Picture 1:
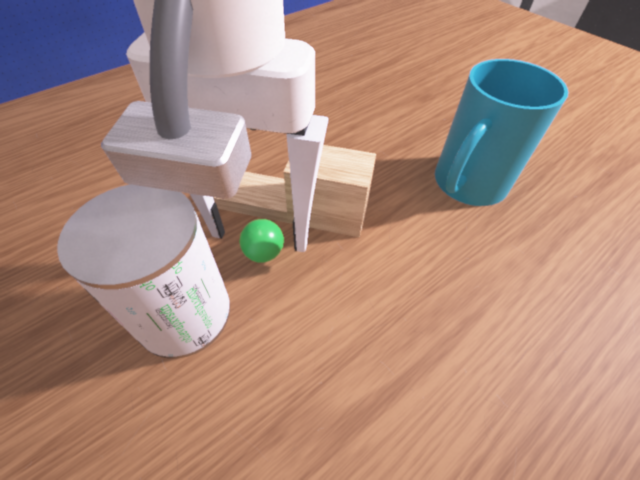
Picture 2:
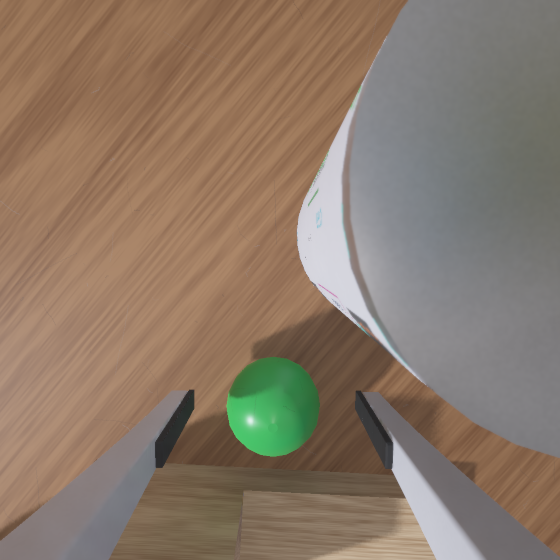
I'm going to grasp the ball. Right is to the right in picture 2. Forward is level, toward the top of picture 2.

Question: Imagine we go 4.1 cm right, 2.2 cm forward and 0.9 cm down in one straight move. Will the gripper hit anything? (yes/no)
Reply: yes
